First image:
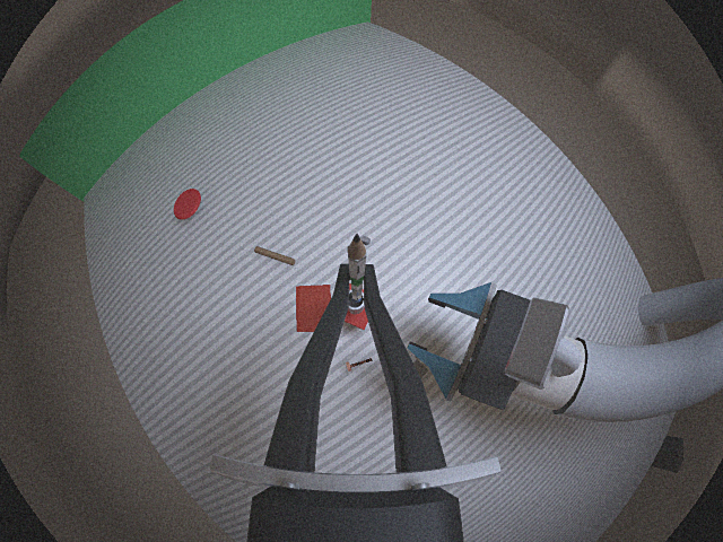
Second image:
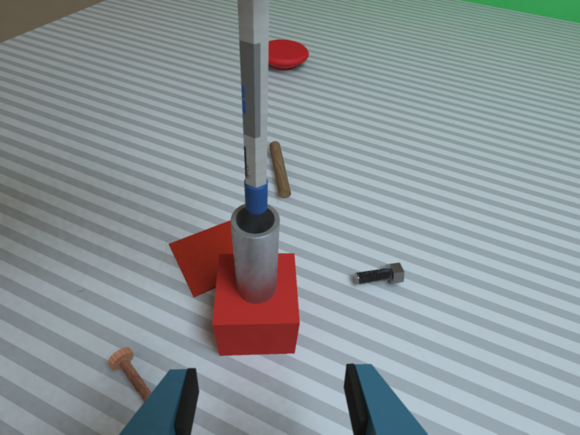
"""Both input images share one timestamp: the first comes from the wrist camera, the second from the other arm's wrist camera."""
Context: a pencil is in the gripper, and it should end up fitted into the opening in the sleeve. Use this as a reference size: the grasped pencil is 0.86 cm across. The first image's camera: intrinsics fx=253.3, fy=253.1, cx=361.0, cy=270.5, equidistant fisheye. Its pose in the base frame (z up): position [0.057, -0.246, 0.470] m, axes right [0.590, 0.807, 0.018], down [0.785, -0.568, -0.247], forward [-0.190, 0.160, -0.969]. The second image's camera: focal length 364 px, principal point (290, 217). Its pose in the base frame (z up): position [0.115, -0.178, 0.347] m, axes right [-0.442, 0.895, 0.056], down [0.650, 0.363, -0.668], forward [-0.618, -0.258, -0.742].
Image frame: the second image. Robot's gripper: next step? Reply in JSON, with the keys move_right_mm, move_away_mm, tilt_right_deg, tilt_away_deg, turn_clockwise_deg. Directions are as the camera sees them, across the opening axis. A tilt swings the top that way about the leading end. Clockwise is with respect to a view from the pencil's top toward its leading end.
{"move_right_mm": -0.5, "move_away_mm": 1.4, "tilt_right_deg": 0, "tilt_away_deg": 0, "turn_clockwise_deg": 0}
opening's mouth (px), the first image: (355, 299)
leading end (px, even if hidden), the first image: (356, 298)
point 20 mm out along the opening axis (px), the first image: (354, 296)
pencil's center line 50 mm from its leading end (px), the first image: (356, 288)
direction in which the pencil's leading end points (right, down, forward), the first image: [-0.02, 0.25, 0.97]
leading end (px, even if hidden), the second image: (256, 207)
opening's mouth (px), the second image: (255, 218)
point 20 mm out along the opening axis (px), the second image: (254, 182)
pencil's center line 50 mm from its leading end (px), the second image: (254, 87)
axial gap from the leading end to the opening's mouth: 7.8 mm
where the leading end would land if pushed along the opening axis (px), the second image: (256, 221)
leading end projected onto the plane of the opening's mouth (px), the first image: (356, 299)
